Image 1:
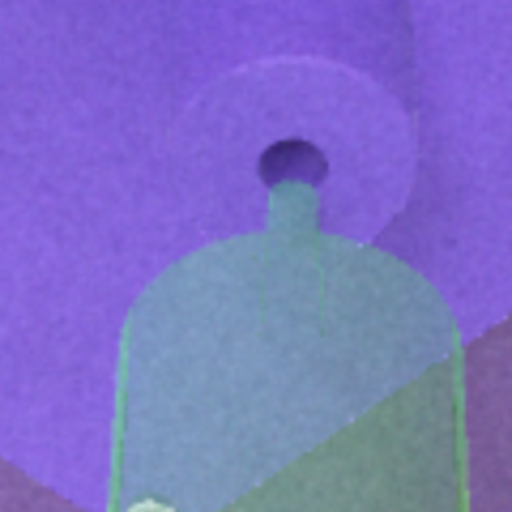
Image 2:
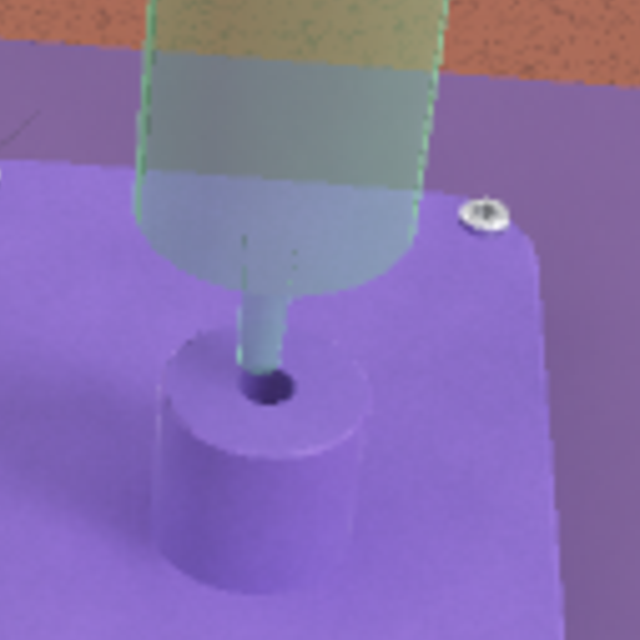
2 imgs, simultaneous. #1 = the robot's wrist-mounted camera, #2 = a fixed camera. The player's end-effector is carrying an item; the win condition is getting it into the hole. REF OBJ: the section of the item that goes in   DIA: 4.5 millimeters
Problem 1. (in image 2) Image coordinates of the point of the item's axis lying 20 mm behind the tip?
[278, 176]

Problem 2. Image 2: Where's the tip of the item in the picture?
[258, 361]

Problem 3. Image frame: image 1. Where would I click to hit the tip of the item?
[293, 200]

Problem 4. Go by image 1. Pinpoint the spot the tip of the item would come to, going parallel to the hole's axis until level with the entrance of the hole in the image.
[293, 181]

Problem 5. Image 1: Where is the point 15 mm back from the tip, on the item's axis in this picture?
[291, 349]

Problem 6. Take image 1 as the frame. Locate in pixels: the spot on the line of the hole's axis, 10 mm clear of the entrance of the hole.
[293, 262]

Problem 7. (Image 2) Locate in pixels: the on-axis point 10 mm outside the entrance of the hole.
[276, 297]

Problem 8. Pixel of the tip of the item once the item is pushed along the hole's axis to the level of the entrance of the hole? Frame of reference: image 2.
[256, 378]

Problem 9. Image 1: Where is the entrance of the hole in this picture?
[292, 167]

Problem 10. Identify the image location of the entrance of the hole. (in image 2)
[266, 385]

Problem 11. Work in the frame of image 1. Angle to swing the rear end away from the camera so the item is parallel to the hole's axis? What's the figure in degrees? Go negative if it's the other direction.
-0.9

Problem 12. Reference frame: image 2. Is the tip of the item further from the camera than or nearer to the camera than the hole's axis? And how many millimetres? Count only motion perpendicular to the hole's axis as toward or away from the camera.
Further, 0.8 mm
